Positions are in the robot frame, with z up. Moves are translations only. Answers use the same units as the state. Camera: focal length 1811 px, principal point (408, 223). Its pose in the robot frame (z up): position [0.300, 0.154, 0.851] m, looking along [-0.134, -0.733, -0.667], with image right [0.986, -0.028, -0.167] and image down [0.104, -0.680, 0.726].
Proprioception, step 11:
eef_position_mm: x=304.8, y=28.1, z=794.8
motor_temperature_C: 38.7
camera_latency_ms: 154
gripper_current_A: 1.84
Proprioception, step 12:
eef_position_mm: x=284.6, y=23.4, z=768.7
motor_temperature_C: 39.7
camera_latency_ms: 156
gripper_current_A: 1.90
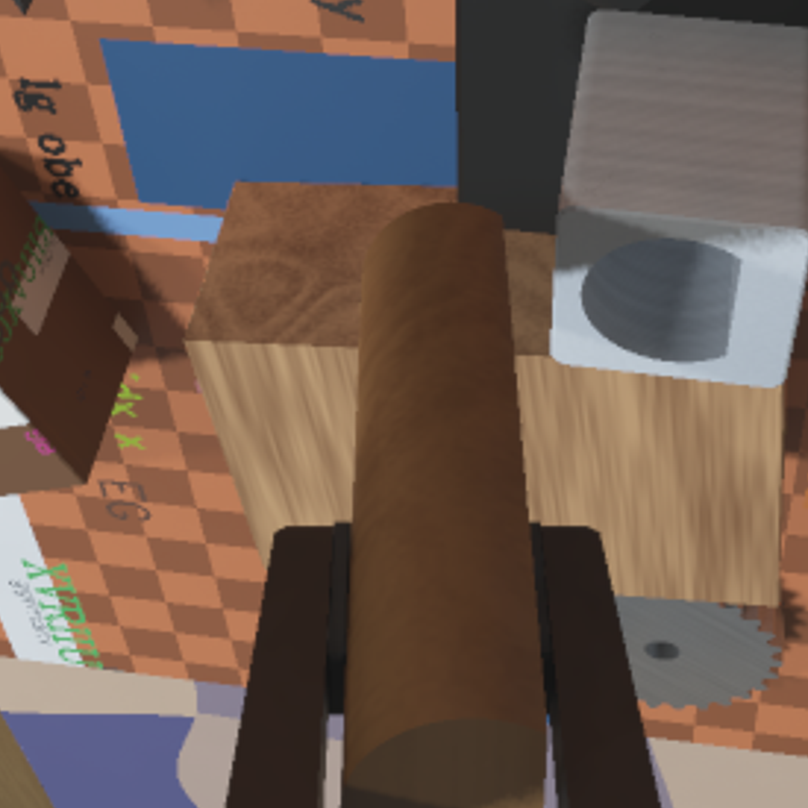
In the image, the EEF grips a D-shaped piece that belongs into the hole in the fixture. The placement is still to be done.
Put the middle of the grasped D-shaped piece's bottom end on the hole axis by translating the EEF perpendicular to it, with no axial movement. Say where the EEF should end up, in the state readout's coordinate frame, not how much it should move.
x=308.0, y=13.3, z=768.7
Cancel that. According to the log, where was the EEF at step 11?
x=304.8, y=28.1, z=794.8
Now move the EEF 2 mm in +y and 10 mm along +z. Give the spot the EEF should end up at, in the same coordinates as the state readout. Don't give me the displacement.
x=284.6, y=25.4, z=778.7
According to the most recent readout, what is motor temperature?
39.7 C
